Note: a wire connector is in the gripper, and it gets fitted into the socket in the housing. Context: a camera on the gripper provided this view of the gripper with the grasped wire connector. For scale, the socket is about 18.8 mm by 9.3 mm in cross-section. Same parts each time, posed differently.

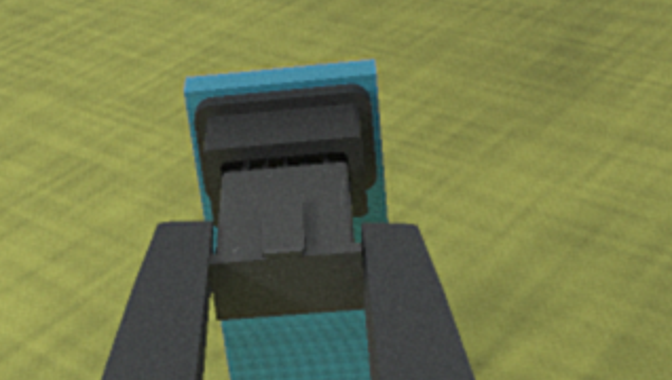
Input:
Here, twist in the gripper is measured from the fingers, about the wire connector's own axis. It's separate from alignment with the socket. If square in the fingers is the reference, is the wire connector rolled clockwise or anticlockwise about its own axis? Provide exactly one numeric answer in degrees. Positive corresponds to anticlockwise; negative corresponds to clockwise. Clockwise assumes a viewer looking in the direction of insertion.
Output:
6
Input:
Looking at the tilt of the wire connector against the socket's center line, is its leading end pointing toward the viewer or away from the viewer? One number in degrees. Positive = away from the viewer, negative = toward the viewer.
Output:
0
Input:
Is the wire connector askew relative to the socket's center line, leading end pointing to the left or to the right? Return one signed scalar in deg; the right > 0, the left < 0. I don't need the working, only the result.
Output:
0
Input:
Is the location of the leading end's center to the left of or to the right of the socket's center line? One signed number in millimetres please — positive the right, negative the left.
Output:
0.1
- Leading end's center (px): [287, 191]

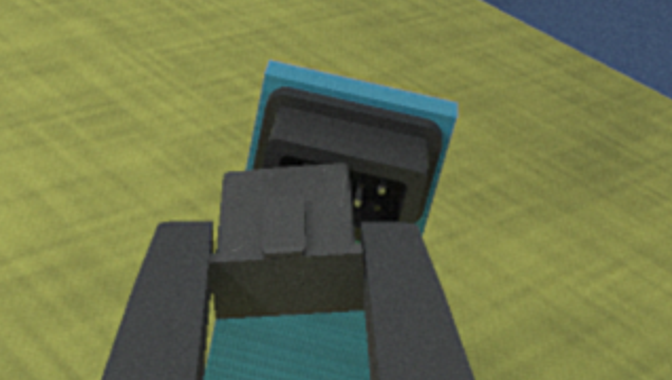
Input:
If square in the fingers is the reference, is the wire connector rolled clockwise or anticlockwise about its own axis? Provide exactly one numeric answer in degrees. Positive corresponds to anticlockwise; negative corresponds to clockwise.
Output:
5
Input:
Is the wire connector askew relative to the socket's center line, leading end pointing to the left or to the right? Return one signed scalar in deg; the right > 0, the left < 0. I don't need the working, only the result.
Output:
-8
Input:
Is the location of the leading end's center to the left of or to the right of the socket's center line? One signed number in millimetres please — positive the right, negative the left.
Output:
-7.3
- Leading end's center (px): [287, 191]

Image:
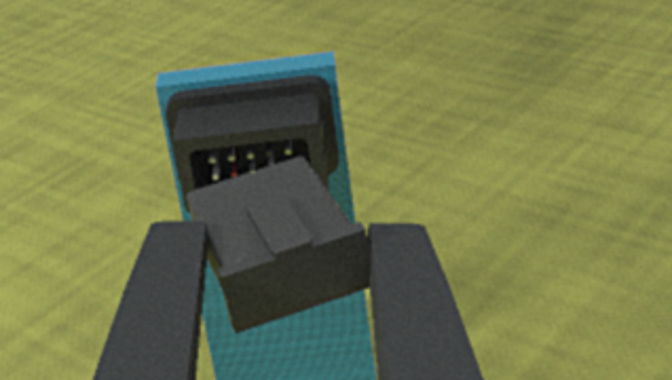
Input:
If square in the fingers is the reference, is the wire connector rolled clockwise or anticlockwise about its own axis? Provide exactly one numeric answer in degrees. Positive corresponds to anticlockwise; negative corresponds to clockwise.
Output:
11
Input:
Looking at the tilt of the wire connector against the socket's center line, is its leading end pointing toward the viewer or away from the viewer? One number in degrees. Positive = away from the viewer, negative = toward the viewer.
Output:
4
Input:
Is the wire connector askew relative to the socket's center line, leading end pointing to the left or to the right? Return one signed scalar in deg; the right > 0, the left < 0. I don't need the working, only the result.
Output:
-17
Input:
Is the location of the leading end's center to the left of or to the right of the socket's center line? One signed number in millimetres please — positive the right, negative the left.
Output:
0.1
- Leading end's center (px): [250, 198]

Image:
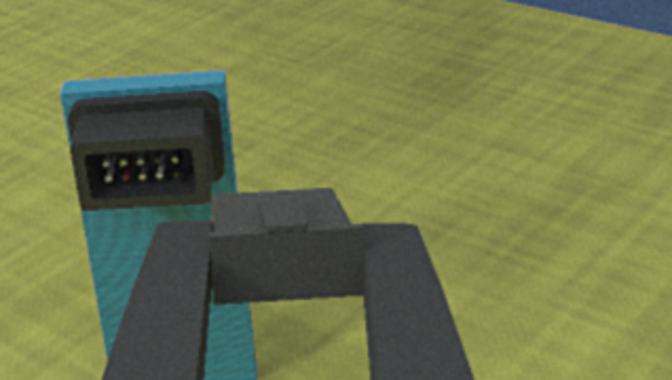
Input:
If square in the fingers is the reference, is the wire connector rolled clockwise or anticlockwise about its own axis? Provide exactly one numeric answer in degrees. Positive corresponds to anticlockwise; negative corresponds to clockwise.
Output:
3
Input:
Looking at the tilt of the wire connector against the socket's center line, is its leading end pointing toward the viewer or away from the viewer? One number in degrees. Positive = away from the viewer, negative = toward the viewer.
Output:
18
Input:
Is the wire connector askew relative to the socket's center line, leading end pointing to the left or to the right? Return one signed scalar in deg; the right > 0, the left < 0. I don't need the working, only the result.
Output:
-3
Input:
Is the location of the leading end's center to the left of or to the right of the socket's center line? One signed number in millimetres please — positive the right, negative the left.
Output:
21.6
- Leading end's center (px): [273, 218]

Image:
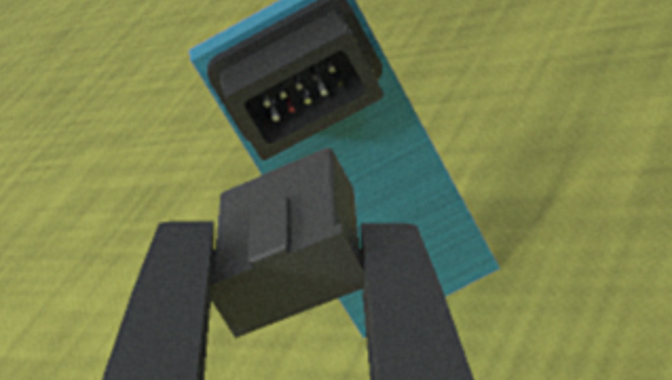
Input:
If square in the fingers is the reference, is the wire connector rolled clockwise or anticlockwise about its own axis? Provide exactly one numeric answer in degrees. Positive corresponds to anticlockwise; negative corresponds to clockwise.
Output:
27
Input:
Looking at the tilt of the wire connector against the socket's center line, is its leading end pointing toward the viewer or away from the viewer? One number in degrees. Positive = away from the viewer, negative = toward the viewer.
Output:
0
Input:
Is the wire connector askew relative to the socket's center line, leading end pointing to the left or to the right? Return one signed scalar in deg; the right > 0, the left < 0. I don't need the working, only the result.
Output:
8
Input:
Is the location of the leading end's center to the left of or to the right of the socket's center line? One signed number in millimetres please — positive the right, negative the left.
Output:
-7.1
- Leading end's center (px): [286, 191]

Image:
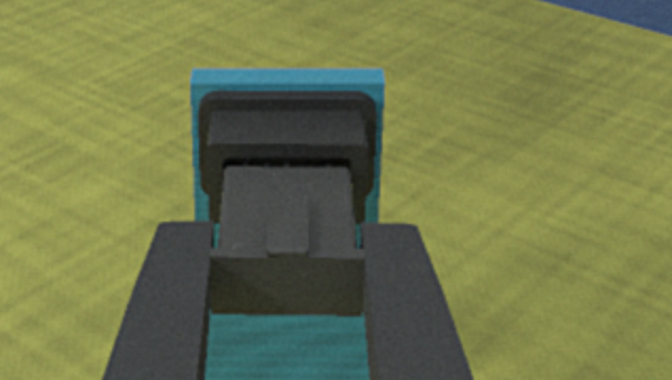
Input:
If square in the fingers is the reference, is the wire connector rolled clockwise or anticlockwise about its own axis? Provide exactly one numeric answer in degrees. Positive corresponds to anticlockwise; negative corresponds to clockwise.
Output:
0
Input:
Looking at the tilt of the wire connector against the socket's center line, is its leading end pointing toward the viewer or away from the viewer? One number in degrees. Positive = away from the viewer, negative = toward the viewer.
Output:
0
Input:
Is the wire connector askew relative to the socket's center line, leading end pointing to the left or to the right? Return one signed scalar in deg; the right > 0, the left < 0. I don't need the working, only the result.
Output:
0
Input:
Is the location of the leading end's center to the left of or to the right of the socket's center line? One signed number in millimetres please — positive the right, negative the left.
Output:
0.0
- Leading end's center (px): [287, 191]
